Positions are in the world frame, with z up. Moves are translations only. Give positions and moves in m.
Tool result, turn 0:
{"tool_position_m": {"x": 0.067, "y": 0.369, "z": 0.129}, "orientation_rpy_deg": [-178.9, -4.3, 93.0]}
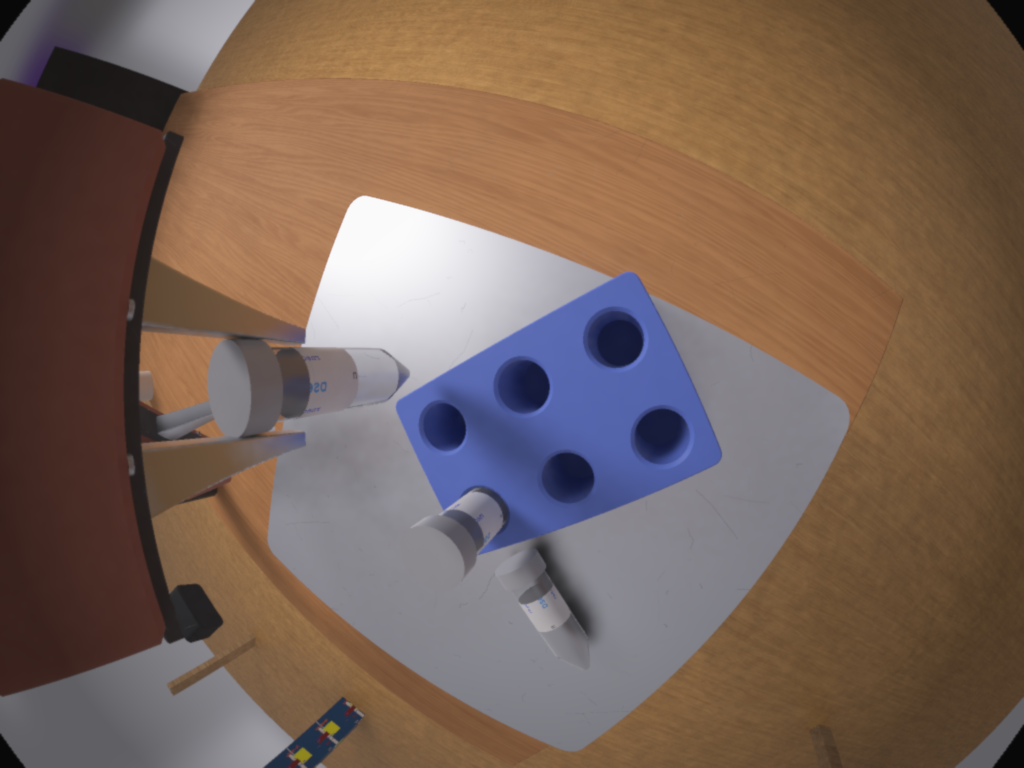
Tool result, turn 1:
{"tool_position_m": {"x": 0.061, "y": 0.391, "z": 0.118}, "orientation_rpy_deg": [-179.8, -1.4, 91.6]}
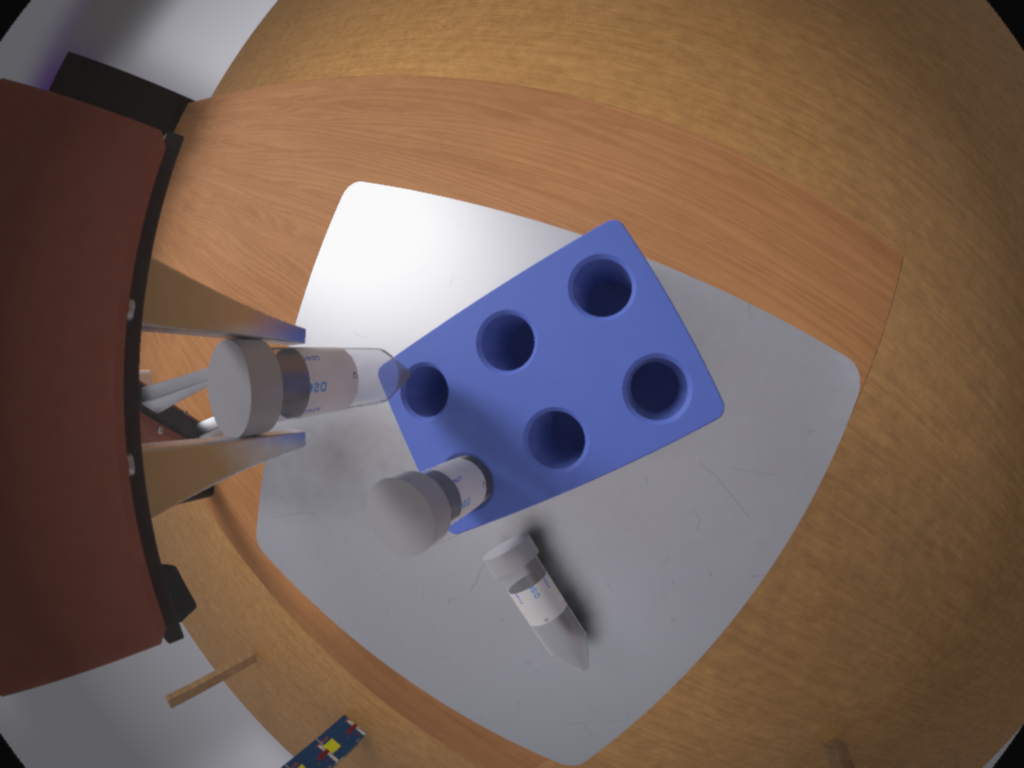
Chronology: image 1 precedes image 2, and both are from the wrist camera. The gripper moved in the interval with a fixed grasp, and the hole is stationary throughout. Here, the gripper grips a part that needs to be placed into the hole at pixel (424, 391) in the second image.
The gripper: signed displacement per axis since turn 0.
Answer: {"x": -0.006, "y": 0.022, "z": -0.011}
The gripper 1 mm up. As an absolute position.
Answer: {"x": 0.061, "y": 0.391, "z": 0.119}
